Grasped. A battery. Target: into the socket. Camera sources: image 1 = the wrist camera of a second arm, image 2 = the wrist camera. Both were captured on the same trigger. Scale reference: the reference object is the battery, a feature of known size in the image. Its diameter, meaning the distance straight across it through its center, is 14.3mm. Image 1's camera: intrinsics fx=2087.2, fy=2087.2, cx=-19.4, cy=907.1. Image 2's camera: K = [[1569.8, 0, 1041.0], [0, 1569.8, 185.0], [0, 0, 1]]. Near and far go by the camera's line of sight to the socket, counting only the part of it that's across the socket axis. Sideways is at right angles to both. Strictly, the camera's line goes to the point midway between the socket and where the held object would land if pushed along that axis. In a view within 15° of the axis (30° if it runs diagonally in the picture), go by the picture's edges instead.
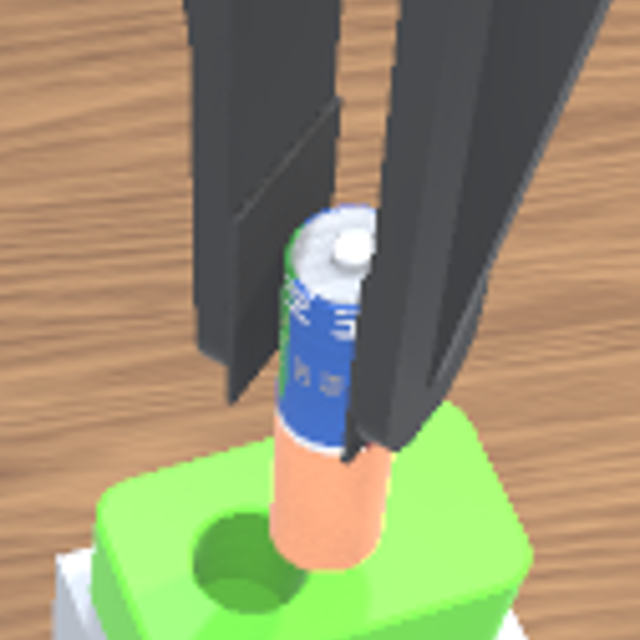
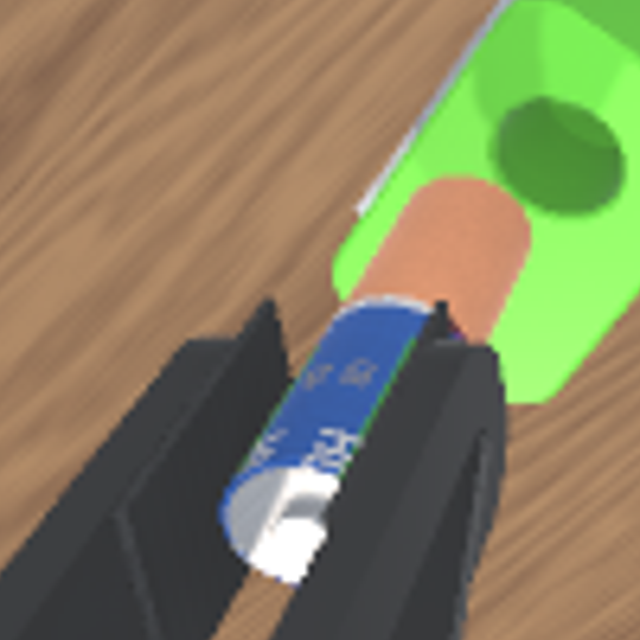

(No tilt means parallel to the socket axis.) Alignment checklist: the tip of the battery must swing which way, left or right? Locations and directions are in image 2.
right
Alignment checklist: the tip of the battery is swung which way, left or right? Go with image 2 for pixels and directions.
left
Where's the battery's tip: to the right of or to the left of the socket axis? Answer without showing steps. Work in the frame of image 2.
Left
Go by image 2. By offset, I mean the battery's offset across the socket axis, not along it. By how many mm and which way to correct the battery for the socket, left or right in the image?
3.7 mm right
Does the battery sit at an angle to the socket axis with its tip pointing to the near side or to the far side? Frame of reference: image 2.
Far side
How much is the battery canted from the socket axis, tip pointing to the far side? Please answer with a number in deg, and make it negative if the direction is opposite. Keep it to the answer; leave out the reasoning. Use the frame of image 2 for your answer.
4
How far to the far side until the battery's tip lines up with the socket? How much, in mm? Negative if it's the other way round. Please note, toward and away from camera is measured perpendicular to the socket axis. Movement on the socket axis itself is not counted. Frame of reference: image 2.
-7.7
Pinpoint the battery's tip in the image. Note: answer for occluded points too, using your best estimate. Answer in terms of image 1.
(325, 526)
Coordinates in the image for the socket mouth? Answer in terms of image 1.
(250, 559)
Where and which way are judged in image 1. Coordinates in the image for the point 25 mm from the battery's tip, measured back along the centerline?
(338, 403)
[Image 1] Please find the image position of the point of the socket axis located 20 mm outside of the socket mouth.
(268, 474)
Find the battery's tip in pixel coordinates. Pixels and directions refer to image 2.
(468, 228)
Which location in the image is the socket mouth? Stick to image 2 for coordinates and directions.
(557, 160)
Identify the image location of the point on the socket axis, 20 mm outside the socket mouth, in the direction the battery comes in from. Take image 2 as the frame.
(496, 251)
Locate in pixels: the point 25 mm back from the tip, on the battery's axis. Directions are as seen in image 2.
(399, 357)
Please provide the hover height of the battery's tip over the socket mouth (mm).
9.5
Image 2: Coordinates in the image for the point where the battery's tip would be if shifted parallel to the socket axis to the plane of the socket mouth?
(499, 187)
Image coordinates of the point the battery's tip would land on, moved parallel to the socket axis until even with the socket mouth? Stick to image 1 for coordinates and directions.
(314, 565)
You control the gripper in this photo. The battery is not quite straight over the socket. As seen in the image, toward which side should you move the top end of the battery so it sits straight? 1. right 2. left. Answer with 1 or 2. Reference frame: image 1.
1
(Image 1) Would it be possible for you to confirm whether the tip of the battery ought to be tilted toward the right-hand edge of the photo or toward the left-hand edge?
It ought to be tilted toward the left-hand edge.
